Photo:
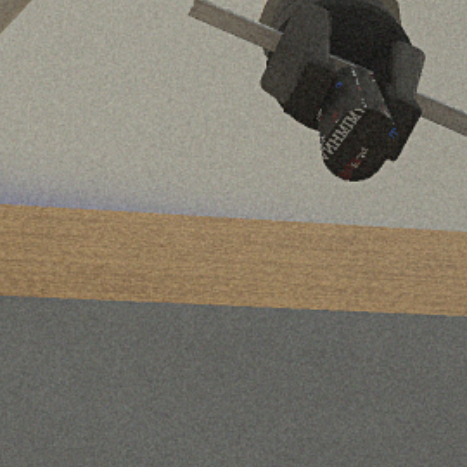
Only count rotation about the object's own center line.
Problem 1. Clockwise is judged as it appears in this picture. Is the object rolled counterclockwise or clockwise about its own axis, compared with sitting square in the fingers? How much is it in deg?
clockwise, 9 degrees

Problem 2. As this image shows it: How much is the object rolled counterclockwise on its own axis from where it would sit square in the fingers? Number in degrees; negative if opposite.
-9

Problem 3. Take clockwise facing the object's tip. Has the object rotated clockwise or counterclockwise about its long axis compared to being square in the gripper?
clockwise

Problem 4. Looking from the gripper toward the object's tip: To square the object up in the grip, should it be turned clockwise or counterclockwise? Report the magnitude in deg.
clockwise, 9 degrees
